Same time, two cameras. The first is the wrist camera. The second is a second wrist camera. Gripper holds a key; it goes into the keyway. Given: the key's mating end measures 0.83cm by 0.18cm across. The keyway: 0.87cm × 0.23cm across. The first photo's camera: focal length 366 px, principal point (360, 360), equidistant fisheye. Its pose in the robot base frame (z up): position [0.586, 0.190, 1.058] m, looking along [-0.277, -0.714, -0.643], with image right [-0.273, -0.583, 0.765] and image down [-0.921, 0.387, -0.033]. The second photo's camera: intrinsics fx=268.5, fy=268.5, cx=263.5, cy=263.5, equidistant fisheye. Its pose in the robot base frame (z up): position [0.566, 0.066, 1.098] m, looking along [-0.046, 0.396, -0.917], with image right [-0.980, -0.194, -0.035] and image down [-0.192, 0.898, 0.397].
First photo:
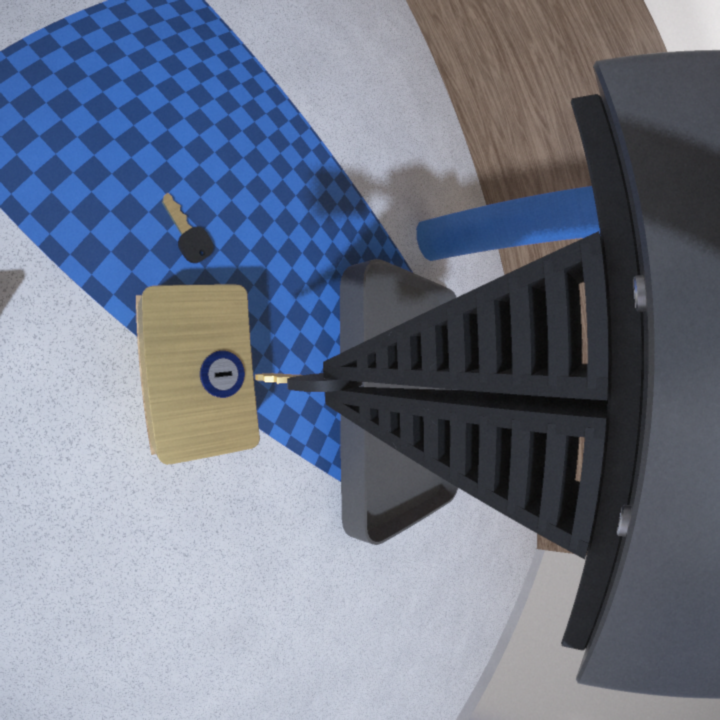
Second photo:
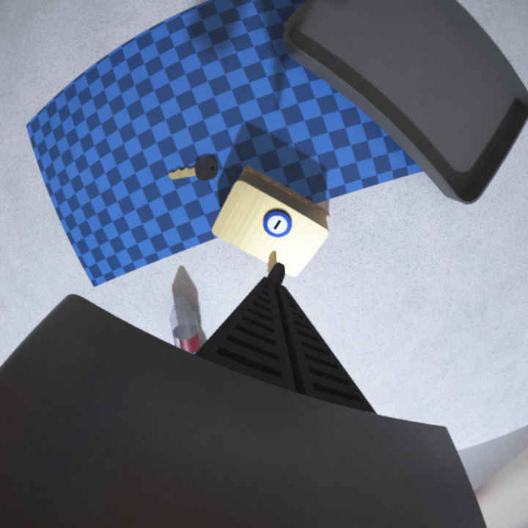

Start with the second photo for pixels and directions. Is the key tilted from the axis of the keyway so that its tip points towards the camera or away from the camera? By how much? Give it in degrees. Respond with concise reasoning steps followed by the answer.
Tip at (271, 254)
30 mm back along its center line: (272, 278)
If it were straight, that would be at (264, 285)
The difference has a component of 7.5 px towards the camera
At about 1.58 px/mm, that's 7.5 / 1.58 = 4.7 mm
Its rear end leans asin(4.7 / 30) = 9° that way, so its tip points away from the camera
Final answer: Away, 9°
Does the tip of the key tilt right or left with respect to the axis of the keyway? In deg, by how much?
Left, 5°
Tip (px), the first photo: (258, 376)
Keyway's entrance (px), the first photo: (223, 374)
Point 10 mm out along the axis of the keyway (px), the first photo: (230, 374)
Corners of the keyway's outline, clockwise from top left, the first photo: (214, 372), (232, 370), (232, 375), (214, 377)
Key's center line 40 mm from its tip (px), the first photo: (339, 382)
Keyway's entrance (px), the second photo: (277, 224)
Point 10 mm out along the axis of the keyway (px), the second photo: (276, 230)
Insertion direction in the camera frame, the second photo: [0.13, -0.55, 0.83]
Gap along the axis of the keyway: 42.1 mm
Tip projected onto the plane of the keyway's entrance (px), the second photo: (277, 224)
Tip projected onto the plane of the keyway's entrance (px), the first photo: (223, 374)
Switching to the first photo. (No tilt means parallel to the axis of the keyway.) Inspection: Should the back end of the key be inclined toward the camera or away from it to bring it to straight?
The back end should be inclined 11° toward the camera.
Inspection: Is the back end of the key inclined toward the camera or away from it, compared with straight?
The back end is inclined 11° away from the camera.
